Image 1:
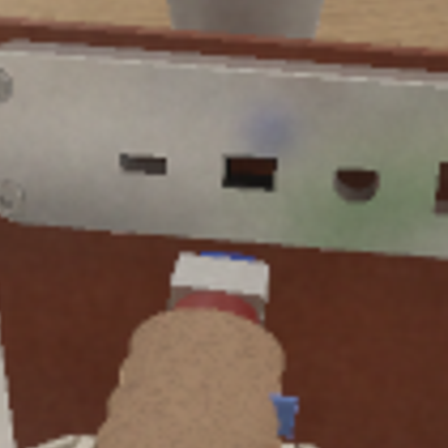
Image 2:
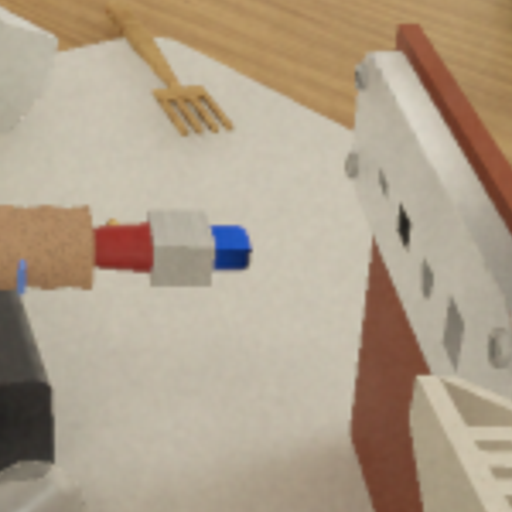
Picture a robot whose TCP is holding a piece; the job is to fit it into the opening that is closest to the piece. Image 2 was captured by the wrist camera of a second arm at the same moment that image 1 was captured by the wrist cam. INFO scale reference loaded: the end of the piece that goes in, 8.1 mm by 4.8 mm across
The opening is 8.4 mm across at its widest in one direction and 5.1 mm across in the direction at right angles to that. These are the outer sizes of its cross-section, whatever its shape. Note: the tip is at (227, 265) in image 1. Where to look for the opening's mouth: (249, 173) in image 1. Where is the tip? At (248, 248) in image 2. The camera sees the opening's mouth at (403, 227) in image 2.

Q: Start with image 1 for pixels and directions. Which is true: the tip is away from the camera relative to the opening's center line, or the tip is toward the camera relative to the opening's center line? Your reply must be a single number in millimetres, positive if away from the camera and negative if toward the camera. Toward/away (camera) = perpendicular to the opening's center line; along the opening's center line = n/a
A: 4

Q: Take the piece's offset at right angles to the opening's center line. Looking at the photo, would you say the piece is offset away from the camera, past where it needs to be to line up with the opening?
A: Yes

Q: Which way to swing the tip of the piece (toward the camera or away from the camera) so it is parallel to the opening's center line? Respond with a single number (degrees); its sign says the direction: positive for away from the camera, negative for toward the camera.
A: -3
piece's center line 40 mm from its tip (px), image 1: (197, 401)
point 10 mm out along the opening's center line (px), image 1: (242, 196)
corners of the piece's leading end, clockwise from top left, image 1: (206, 250), (250, 256), (248, 280), (204, 275)
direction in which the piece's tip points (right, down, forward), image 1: [0.04, -0.55, 0.84]
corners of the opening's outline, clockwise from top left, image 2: (400, 203), (410, 224), (407, 250), (397, 229)
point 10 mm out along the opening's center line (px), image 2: (348, 227)
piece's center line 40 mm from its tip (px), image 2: (25, 247)
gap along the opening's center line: 28 mm
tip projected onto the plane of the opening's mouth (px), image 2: (401, 246)
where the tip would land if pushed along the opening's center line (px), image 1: (248, 194)
